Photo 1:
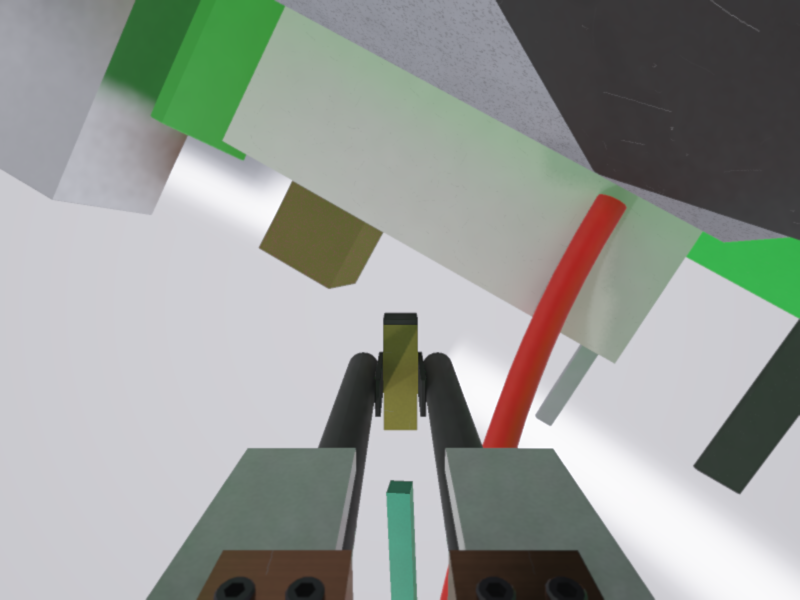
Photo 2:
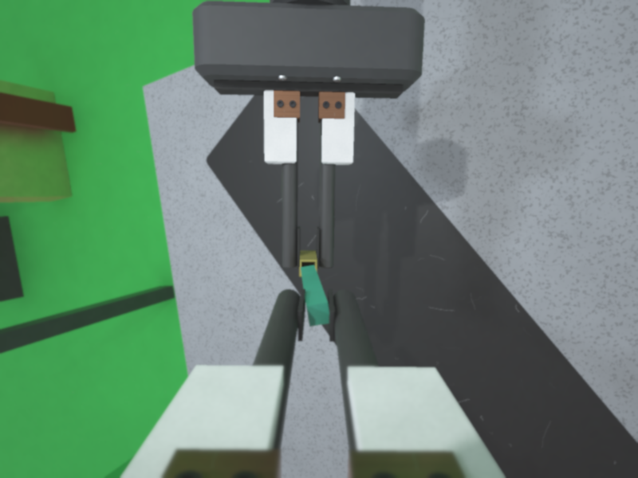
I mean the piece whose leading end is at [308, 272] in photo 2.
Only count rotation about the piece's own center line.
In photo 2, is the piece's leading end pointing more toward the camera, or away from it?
away
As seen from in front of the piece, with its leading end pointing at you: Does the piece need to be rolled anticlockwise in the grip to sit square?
yes
